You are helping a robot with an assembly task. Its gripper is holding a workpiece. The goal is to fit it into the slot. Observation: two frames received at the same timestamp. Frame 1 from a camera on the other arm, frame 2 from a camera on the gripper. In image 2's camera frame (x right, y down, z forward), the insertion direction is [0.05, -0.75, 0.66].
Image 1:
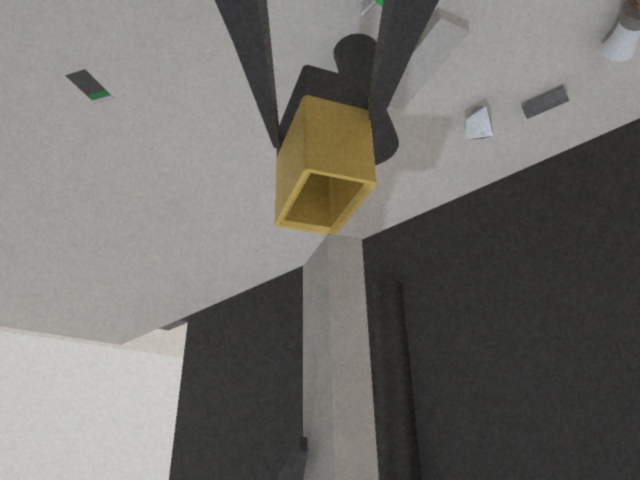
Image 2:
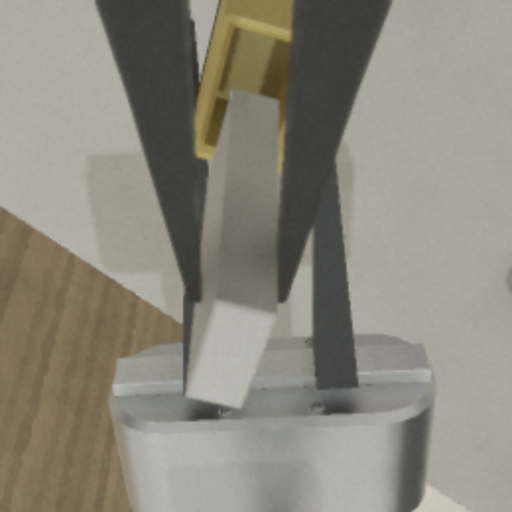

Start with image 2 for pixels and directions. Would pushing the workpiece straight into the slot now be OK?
Yes. It's lined up and straight, so slide it straight in.
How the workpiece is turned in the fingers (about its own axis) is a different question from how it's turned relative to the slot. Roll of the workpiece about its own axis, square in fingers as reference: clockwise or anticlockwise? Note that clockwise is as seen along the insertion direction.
Clockwise
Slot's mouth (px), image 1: (322, 206)
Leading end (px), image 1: (330, 252)
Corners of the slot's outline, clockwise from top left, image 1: (311, 175), (365, 186), (330, 231), (283, 223)
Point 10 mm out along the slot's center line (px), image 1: (322, 230)
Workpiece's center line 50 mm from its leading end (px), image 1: (335, 404)
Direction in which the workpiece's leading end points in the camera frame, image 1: [-0.02, -0.89, 0.47]
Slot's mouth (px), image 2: (253, 100)
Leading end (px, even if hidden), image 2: (242, 139)
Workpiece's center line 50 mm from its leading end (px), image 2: (235, 254)
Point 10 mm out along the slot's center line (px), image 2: (252, 118)
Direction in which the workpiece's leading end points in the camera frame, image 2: [0.05, -0.75, 0.65]
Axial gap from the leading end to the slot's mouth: 19.2 mm
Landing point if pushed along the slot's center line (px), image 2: (244, 104)
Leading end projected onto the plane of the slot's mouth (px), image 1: (328, 205)
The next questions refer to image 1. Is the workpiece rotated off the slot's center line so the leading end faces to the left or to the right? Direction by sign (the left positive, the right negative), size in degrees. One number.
-0.2
